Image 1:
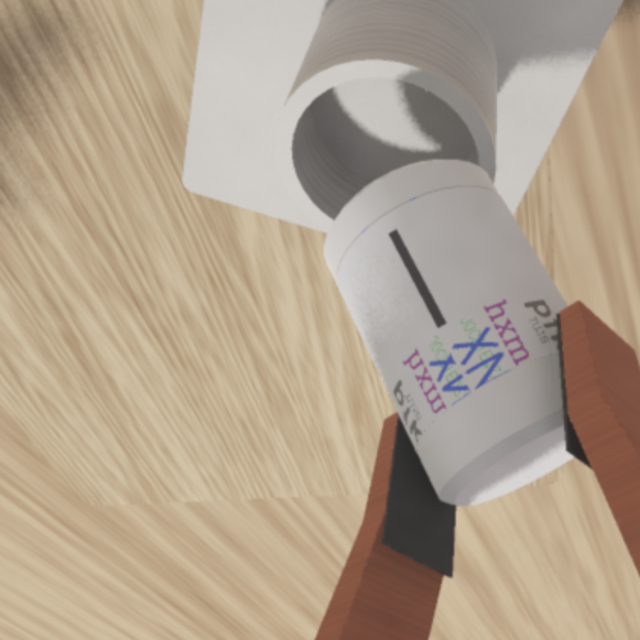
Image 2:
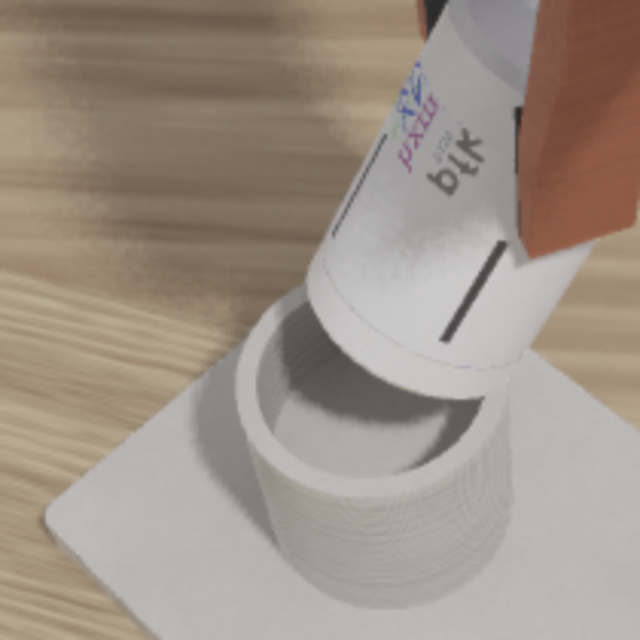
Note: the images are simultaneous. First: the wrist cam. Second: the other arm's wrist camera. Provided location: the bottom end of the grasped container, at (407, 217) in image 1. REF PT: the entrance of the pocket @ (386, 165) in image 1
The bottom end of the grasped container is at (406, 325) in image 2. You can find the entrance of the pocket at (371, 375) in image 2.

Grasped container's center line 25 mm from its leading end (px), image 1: (461, 317)
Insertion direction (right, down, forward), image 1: [0.00, -0.70, 0.71]
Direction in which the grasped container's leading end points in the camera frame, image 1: [-0.46, -0.81, 0.36]
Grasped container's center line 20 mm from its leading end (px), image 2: (460, 232)
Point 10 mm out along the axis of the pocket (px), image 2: (365, 343)
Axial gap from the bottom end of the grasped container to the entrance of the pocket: 11 mm
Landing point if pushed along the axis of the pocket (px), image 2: (411, 361)
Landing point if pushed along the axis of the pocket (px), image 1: (411, 186)

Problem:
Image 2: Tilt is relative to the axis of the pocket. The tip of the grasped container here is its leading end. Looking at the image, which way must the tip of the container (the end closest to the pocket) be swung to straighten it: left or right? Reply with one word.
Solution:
right

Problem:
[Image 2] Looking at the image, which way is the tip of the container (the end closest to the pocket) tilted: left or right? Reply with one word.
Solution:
left

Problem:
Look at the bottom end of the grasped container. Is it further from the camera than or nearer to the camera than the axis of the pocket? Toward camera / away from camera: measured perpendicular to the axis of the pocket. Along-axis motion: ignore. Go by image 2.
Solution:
Further

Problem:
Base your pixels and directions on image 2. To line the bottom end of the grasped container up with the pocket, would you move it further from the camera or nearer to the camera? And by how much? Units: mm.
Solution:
2 mm nearer

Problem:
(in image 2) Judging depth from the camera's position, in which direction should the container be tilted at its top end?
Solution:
Toward the camera's position

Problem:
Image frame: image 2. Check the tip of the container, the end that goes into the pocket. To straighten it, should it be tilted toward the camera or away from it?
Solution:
Away from it

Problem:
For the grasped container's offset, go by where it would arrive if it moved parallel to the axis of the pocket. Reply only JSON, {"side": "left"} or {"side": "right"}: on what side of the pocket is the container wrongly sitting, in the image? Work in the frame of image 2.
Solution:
{"side": "right"}

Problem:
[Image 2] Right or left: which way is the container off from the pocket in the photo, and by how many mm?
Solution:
Right, 7 mm

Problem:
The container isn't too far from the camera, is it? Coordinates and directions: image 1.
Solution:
Yes, it is.

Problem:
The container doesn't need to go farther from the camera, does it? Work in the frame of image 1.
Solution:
No, it doesn't.

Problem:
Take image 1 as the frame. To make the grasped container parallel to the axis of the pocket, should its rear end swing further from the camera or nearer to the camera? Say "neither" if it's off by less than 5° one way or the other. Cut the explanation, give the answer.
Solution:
Nearer

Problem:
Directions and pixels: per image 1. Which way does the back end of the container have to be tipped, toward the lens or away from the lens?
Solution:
Toward the lens
